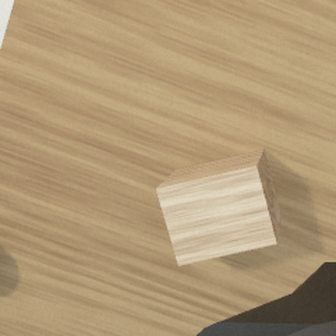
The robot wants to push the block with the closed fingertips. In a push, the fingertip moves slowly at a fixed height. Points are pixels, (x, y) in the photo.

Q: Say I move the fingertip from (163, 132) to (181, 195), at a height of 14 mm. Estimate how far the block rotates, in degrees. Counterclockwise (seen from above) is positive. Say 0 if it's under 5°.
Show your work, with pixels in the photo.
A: In the photo, it goes mostly down.
The center of mass is at (223, 204). Projected to the push's height, it's at (225, 200).
The push's line passes left of the center of mass.
Pushing down, left of the center of mass, turns it counterclockwise.
Answer: 34
